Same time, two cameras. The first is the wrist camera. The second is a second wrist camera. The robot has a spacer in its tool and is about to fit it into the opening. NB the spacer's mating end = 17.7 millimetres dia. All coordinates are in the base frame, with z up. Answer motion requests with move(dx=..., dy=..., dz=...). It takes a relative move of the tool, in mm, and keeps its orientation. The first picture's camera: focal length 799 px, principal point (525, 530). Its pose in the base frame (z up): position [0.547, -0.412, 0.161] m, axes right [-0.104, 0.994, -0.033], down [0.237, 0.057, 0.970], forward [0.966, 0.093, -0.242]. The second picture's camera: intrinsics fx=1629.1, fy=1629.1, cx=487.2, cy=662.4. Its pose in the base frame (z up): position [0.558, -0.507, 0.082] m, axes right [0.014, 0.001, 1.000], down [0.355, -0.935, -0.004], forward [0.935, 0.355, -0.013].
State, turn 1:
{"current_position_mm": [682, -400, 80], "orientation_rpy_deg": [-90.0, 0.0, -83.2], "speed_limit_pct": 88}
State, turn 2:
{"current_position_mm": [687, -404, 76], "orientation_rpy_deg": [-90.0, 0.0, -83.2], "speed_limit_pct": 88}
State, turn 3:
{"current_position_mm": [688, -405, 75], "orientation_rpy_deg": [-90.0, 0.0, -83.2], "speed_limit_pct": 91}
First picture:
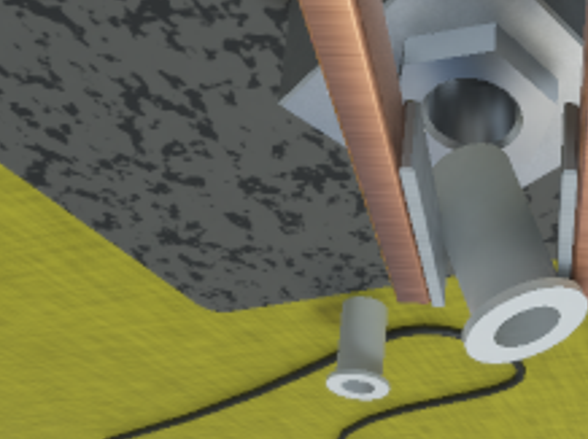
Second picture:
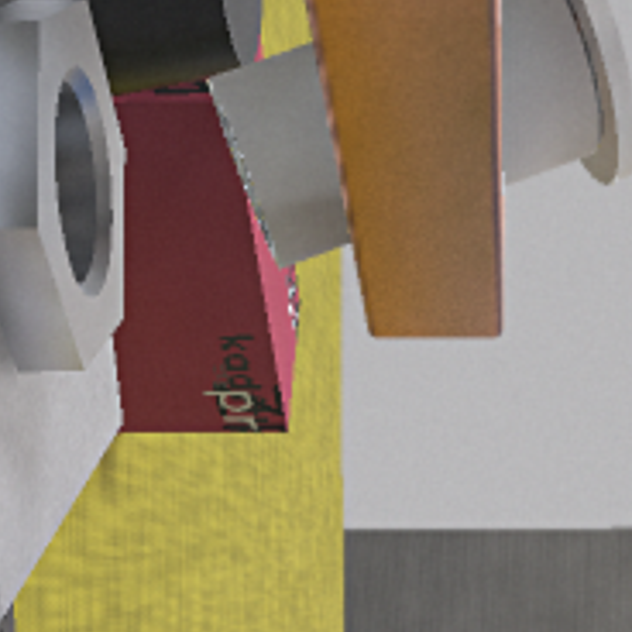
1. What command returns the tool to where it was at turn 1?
move(dx=-6, dy=5, dz=5)

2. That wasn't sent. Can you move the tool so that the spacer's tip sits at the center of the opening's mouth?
move(dx=1, dy=0, dz=-15)

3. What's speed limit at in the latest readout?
91%
